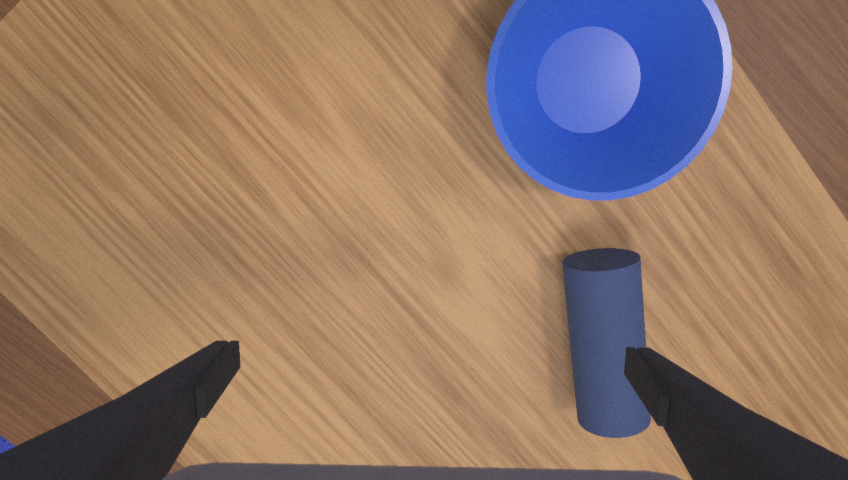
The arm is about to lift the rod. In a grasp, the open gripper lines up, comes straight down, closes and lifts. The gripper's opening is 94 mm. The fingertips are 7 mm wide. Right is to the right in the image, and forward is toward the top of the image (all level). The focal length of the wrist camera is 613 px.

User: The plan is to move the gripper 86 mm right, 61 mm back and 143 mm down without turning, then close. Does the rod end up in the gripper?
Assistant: Yes.

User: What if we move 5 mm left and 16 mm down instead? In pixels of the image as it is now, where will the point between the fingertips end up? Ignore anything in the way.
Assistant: [414, 332]

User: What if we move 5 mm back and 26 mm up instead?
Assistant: [430, 436]

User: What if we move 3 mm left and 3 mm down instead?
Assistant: [418, 351]

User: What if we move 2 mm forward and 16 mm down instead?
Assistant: [431, 324]
